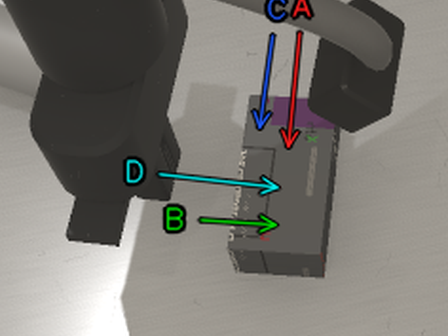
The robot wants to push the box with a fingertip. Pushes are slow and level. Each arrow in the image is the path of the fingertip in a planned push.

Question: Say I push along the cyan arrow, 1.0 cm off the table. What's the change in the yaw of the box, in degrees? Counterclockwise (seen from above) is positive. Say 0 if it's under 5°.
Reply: 0
